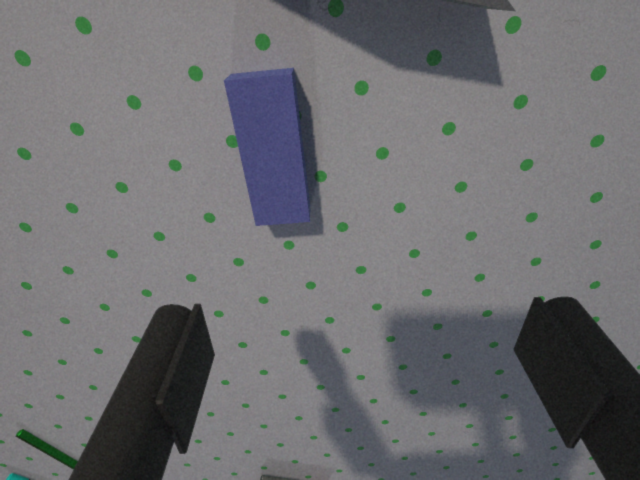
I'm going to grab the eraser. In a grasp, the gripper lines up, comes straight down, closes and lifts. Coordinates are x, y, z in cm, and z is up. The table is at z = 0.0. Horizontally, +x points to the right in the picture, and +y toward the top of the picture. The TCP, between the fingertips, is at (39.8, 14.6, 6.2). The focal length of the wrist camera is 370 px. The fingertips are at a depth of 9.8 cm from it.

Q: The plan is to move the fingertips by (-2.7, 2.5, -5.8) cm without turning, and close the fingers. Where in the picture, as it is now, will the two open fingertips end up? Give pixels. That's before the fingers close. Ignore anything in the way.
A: (161, 160) and (393, 154)

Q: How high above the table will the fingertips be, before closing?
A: 0.4 cm

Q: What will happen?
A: It's held firmly, and lifts cleanly.
